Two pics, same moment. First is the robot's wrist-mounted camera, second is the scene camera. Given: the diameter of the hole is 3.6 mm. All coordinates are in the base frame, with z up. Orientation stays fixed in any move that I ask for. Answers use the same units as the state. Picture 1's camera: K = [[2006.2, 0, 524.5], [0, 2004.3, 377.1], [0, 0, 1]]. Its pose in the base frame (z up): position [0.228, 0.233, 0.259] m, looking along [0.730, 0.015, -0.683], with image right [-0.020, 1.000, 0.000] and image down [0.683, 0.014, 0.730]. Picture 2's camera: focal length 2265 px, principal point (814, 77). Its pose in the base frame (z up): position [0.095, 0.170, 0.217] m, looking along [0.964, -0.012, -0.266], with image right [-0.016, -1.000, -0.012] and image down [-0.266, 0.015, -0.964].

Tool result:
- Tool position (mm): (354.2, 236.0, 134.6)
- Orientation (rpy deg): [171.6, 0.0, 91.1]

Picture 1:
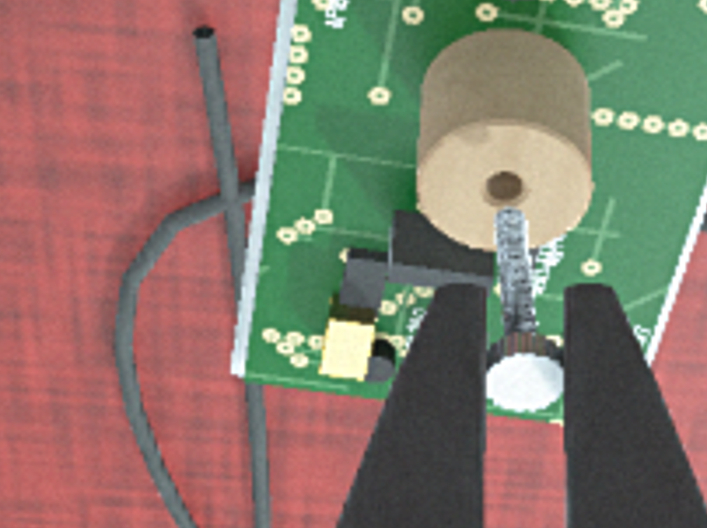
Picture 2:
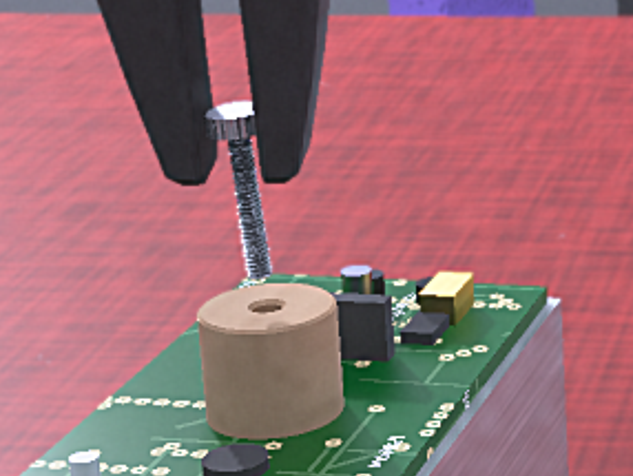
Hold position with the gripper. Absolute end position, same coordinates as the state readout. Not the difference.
(354.2, 236.0, 134.6)
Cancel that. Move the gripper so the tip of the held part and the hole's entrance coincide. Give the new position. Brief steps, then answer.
Now at (354.2, 236.0, 134.6)
Move by (0.0, -0.5, -3.9)
x: 354.2 + 0.0 = 354.2
y: 236.0 - 0.5 = 235.5
z: 134.6 - 3.9 = 130.7
So: (354.2, 235.5, 130.7)
